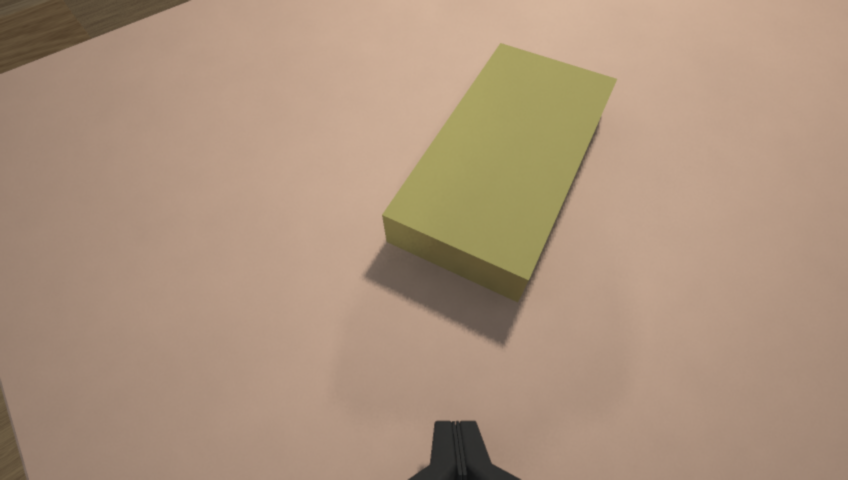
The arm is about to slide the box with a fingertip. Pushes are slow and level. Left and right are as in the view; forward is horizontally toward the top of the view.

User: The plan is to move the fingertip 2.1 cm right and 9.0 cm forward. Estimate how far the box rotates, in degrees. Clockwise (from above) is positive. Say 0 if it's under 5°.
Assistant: 0

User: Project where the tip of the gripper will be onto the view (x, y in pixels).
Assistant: [493, 230]
